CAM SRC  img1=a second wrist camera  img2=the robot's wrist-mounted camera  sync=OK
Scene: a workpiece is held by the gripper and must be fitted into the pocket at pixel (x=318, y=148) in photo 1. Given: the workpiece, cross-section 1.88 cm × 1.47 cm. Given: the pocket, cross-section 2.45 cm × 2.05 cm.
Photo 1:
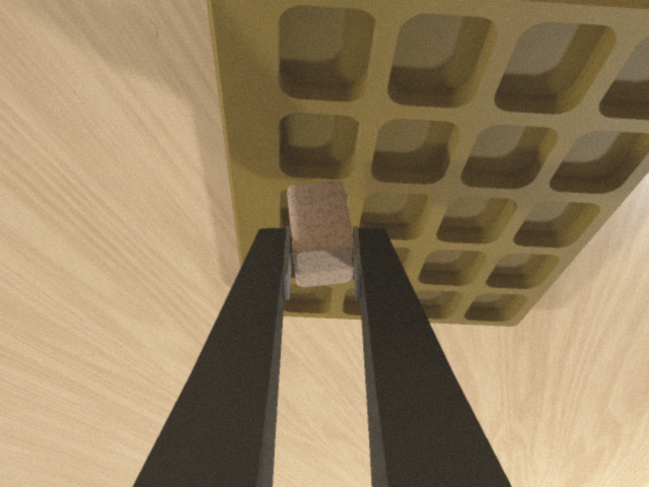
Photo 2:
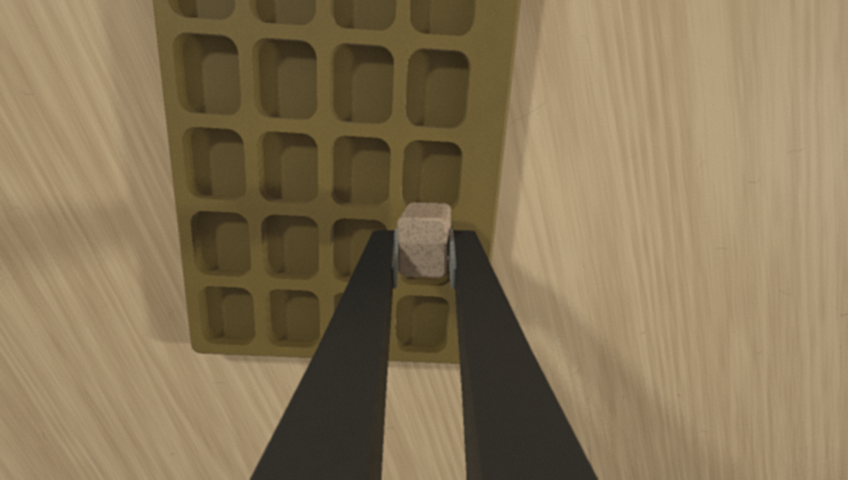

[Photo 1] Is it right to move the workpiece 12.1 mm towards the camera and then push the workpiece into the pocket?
No. Swing the workpiece's back end 8° left, pivoting on its leading end. Roll it 4° clockwise, as seen from its back end. Then make that move, and slide it straight in.
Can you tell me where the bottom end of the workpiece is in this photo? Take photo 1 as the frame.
(315, 202)
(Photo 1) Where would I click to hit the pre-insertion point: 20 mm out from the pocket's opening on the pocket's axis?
(316, 211)
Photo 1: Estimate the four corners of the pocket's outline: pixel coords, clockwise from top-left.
(278, 111), (363, 116), (352, 180), (278, 176)
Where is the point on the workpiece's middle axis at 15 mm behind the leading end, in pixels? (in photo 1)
(322, 249)
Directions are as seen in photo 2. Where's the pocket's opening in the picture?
(426, 254)
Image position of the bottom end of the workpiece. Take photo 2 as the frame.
(428, 229)
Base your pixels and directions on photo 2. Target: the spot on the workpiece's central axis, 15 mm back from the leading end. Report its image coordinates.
(423, 243)
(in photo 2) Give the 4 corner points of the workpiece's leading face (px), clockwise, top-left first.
(409, 204), (448, 205), (448, 254), (409, 252)
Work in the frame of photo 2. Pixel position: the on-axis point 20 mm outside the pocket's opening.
(428, 275)
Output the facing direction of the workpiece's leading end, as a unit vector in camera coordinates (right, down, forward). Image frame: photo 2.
[0.12, -0.30, 0.95]
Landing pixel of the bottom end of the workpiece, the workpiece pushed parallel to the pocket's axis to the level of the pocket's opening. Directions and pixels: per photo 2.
(428, 222)
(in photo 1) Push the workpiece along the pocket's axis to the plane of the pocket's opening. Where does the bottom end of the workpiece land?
(316, 178)
